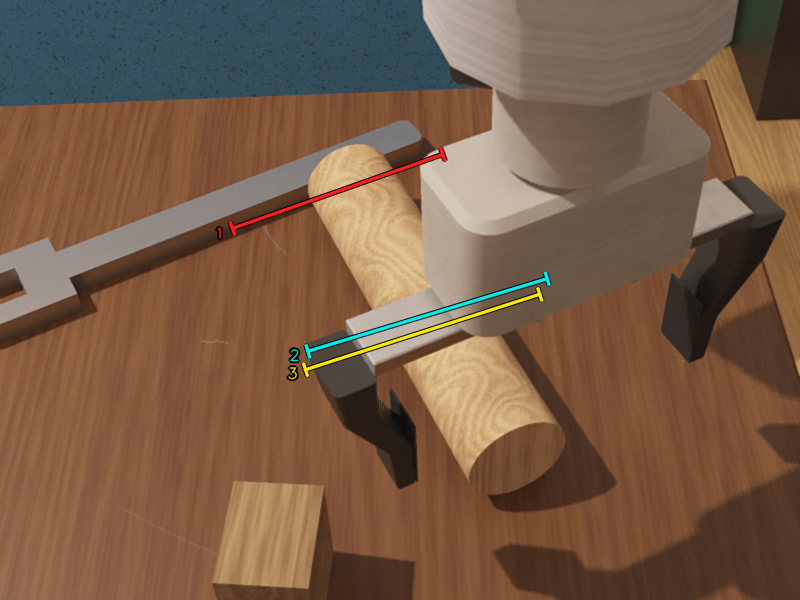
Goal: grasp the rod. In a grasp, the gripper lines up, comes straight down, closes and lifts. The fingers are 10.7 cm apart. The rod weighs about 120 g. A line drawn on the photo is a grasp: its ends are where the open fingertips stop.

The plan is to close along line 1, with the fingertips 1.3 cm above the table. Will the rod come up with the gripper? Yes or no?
Yes
